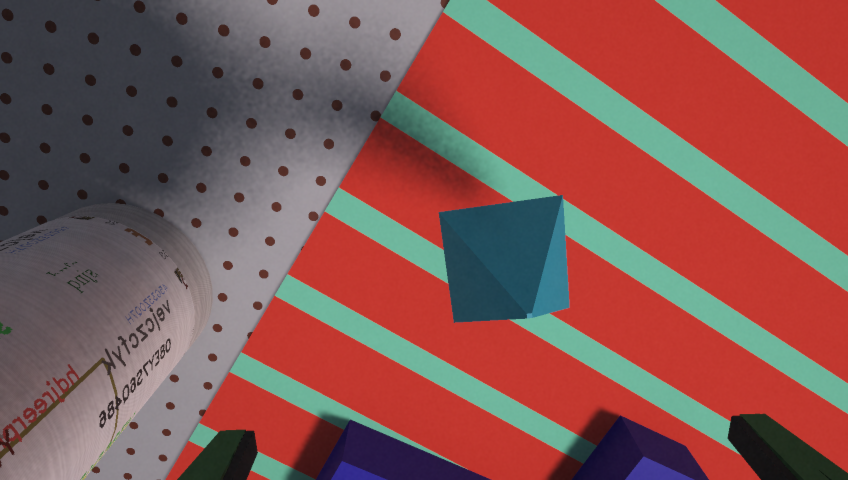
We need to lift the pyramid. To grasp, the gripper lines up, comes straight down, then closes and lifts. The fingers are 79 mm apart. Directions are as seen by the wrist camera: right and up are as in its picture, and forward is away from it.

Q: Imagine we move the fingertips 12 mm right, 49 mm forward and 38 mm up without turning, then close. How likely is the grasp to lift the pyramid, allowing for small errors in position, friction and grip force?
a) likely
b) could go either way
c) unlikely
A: c

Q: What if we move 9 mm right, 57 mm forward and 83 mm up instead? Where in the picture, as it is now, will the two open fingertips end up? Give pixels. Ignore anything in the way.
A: [353, 60] and [642, 50]

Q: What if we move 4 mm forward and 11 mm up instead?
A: [263, 369] and [716, 355]

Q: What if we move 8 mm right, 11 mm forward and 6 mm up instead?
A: [319, 386] and [738, 373]

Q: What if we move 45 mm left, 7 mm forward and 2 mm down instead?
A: [17, 437] and [455, 423]
